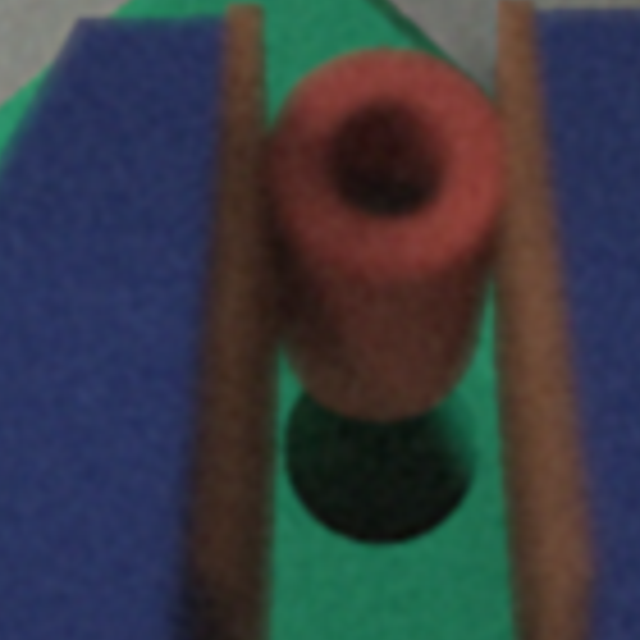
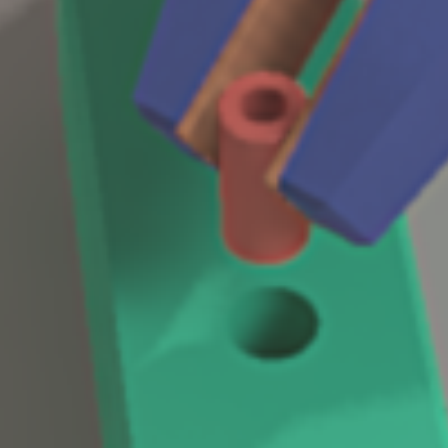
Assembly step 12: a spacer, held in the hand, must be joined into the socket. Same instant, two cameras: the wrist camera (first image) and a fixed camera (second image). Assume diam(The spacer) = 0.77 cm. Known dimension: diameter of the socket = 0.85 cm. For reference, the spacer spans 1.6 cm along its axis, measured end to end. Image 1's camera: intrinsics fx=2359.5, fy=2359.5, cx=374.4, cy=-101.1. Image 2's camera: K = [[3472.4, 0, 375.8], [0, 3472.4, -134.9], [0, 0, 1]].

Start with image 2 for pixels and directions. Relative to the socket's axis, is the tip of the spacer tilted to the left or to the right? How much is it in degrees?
1° right

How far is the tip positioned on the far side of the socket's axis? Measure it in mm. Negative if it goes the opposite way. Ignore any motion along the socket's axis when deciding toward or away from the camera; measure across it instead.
-1.0
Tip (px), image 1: (378, 318)
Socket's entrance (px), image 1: (380, 446)
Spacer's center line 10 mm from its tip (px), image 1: (384, 227)
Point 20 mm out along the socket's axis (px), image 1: (380, 303)
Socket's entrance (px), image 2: (272, 323)
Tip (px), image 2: (266, 229)
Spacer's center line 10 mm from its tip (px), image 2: (264, 154)
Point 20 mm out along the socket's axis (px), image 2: (274, 179)
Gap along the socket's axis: 14.5 mm
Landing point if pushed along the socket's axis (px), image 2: (265, 332)
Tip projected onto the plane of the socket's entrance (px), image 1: (379, 418)

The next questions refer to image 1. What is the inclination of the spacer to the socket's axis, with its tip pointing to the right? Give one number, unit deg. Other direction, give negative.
-1

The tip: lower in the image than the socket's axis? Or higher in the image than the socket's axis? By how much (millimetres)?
1.2 mm higher

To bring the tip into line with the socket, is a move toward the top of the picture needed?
No
